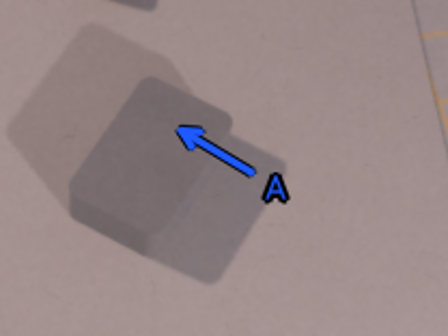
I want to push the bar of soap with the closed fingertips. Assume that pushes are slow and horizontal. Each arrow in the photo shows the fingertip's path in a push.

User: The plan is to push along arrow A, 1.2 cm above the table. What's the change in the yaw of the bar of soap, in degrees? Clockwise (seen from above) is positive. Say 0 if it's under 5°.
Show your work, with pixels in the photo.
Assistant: The push goes from (251, 172) to (181, 130).
In the photo, it goes mostly left.
The center of mass is at (150, 165).
The push's line passes above the center of mass.
Pushing left, above the center of mass, turns it counterclockwise.
Answer: -28
